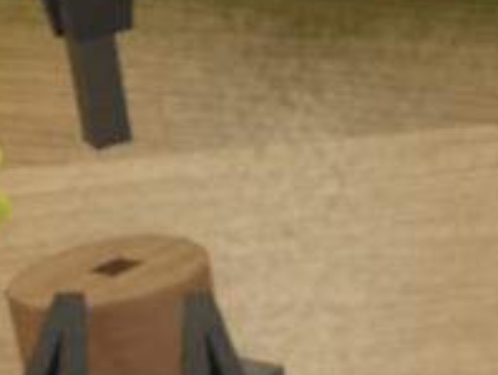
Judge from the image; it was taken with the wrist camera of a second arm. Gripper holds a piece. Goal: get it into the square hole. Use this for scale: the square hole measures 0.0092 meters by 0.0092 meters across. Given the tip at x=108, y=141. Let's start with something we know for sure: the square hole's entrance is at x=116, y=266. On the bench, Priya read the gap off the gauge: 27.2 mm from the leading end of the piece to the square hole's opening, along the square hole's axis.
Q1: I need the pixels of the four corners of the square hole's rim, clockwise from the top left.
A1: x=86, y=272, x=116, y=257, x=146, y=261, x=115, y=277

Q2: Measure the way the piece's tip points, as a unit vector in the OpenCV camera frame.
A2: [0.16, 0.88, 0.44]

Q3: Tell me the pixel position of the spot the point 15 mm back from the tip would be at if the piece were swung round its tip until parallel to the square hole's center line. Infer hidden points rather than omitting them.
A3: x=94, y=69

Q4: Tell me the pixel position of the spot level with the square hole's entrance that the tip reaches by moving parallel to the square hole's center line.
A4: x=132, y=263
